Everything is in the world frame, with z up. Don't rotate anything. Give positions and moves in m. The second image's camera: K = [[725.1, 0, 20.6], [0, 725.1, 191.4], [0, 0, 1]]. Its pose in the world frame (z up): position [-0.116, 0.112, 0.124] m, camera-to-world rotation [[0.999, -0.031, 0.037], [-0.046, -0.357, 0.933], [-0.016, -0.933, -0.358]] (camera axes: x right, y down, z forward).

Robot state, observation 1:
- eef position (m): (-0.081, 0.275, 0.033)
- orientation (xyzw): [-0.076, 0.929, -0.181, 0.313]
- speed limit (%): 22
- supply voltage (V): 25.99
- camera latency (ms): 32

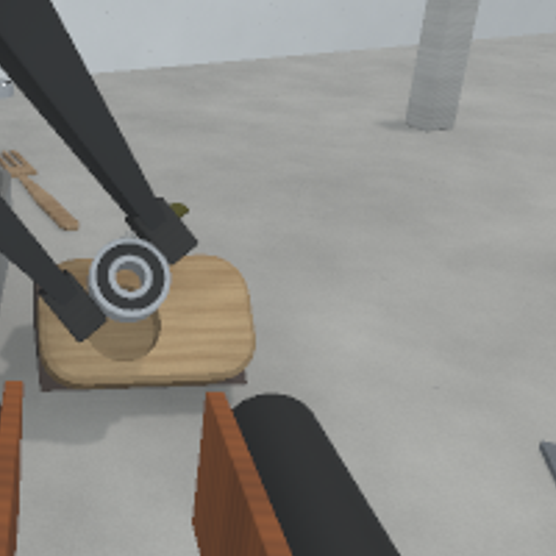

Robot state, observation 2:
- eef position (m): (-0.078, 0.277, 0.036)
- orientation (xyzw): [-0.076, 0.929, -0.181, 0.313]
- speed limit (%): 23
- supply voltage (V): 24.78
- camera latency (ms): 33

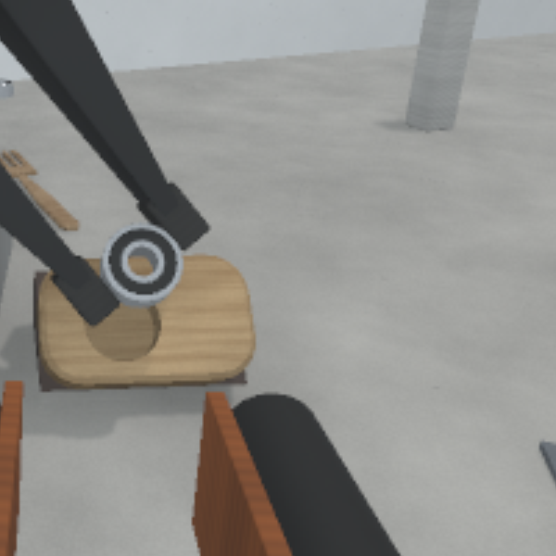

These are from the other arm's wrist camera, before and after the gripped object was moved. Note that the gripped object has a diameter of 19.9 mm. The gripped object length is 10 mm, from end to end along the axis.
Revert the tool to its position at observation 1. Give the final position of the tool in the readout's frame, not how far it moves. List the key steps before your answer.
Now at (-0.078, 0.277, 0.036)
Move by (-0.003, -0.002, -0.003)
x: -0.078 - 0.003 = -0.081
y: 0.277 - 0.002 = 0.275
z: 0.036 - 0.003 = 0.033
So: (-0.081, 0.275, 0.033)
